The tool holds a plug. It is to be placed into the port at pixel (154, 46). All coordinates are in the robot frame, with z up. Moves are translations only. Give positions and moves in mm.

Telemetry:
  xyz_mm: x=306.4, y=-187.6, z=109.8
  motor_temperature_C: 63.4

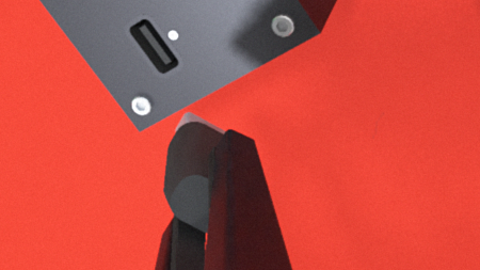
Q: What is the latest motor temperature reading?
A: 63.4 C
